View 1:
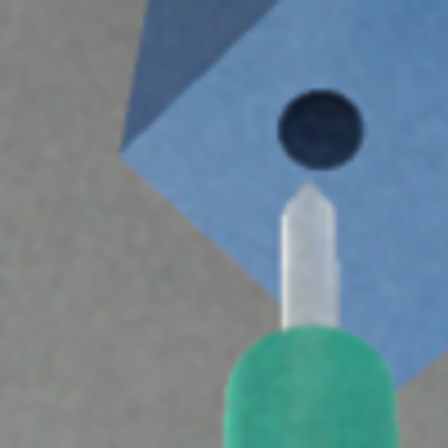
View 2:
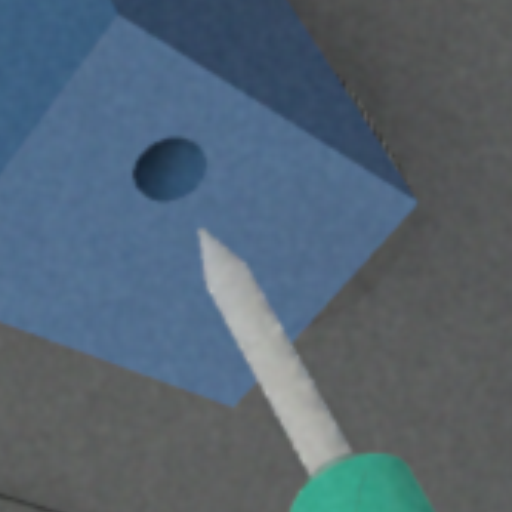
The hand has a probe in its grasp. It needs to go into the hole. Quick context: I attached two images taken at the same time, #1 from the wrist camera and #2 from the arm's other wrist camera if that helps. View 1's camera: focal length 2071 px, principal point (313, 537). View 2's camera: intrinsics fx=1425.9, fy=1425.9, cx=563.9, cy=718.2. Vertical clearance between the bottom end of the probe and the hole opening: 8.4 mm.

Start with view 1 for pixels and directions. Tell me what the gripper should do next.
It's lined up and straight, so slide it straight in.
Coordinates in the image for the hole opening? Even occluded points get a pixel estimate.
(321, 130)
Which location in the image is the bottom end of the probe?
(308, 185)
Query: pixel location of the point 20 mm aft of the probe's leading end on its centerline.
(310, 324)
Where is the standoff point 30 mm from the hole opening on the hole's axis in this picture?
(324, 331)
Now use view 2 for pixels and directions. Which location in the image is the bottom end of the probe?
(202, 231)
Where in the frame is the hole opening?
(170, 170)
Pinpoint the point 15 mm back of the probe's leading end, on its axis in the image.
(276, 364)
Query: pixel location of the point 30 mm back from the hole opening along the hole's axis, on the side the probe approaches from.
(316, 433)
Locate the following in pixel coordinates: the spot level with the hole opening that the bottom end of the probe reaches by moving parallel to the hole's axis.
(164, 162)
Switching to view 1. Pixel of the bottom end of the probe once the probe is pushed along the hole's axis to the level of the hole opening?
(308, 135)
